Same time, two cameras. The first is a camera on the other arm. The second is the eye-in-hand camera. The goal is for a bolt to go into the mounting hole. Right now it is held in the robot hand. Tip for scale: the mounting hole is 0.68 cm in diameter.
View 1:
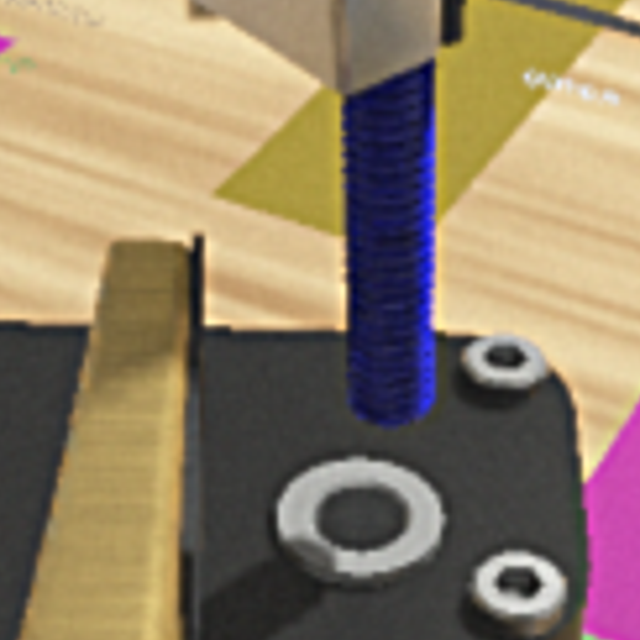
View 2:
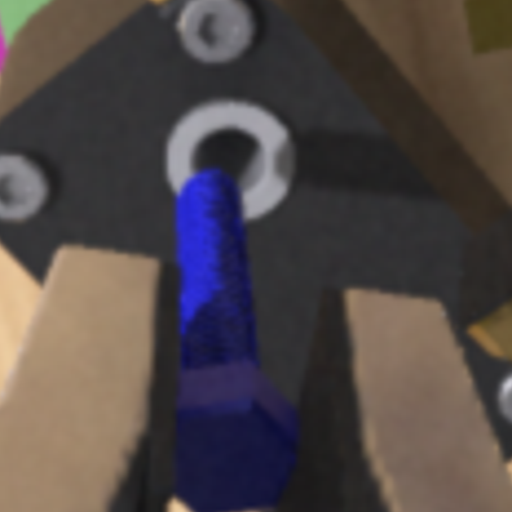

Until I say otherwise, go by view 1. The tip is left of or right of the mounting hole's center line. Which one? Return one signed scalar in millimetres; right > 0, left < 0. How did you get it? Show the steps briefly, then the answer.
Tip at (390, 401), mounting hole at (360, 515)
Gap along the axis ≈ 10.2 mm
Pushed straight in, it lands at (386, 507)
Its miss has a component of 26.0 px right
Scale that way ≈ 13.91 px/mm
Offset = 26.0 / 13.91 = 1.9 mm
=> 1.9

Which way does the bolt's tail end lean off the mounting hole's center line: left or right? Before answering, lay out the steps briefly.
Tip at (390, 401)
20 mm back along its center line: (388, 163)
If it were straight, that would be at (398, 160)
The difference has a component of 9.9 px left
At about 15.82 px/mm, that's 9.9 / 15.82 = 0.6 mm
Its tail end leans asin(0.6 / 20) = 2° that way, so its tip points right
=> left

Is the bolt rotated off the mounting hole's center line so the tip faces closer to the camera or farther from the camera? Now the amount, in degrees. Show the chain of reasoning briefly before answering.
Tip at (390, 401)
20 mm back along its center line: (388, 163)
If it were straight, that would be at (398, 160)
The difference has a component of 3.1 px closer to the camera
At about 8.88 px/mm, that's 3.1 / 8.88 = 0.3 mm
Its tail end leans asin(0.3 / 20) = 1° that way, so its tip points farther from the camera
=> farther, 1°
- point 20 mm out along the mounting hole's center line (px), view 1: (365, 295)
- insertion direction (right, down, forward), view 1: [-0.02, 0.80, 0.60]
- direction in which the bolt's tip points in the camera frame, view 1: [0.01, 0.79, 0.61]
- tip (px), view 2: (210, 200)
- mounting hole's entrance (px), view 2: (230, 163)
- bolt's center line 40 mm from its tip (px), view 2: (224, 450)
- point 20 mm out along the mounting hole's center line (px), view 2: (231, 260)
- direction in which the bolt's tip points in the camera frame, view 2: [-0.03, -0.46, 0.89]
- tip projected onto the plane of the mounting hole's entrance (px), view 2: (211, 153)
